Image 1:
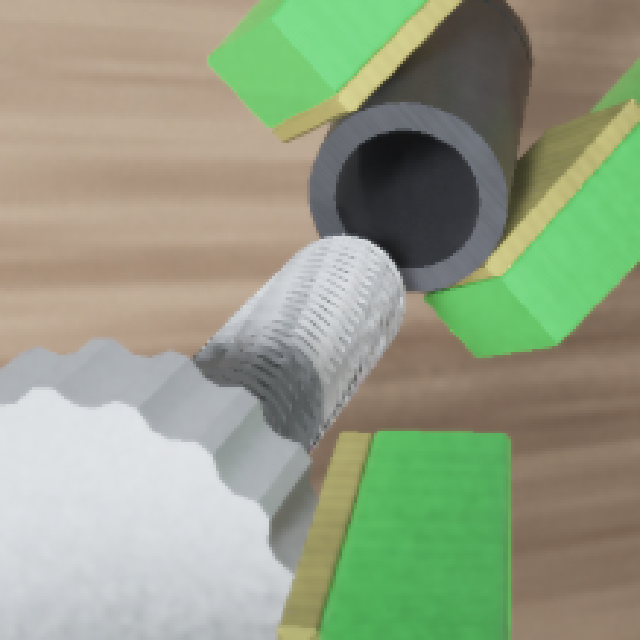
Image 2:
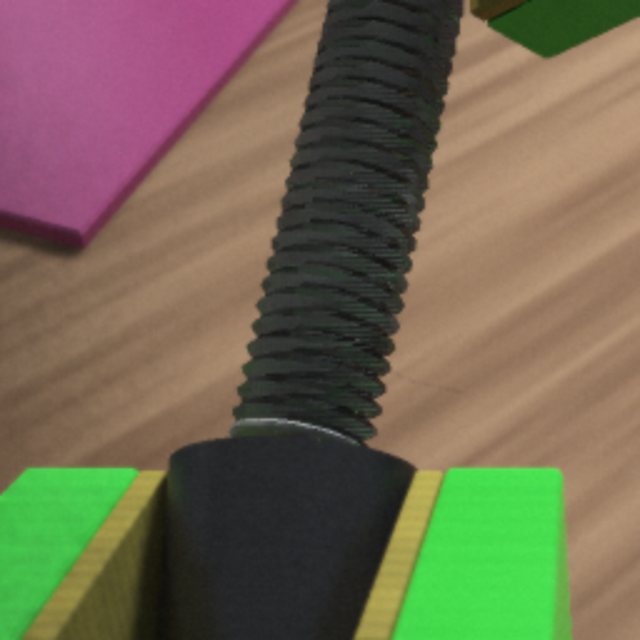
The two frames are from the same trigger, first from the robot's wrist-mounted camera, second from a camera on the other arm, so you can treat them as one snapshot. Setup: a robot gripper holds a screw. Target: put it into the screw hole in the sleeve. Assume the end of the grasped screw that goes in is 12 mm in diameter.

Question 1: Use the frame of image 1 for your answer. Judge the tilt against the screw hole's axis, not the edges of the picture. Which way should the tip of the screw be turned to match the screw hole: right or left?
Left

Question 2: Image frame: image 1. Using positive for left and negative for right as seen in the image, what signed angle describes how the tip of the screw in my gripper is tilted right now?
-8°

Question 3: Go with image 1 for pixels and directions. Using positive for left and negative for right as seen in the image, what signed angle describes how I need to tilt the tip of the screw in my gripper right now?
8°

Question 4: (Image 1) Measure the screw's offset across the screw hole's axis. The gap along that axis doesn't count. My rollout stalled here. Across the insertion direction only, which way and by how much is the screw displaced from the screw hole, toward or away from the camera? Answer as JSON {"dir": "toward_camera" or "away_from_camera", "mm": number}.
{"dir": "away_from_camera", "mm": 9}

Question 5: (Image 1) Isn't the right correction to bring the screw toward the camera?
Yes

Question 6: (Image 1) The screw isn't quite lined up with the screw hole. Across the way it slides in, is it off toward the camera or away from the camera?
away

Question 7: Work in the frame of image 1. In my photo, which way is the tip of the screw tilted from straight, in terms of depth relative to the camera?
Away from the camera

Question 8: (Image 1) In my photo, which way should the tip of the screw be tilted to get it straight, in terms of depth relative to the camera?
Toward the camera

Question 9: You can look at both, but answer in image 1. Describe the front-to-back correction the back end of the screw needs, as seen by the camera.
Leaning away from the camera

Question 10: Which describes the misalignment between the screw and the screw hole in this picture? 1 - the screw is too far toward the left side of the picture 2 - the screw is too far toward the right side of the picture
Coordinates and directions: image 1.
1

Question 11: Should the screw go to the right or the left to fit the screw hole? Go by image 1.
It should go to the right.
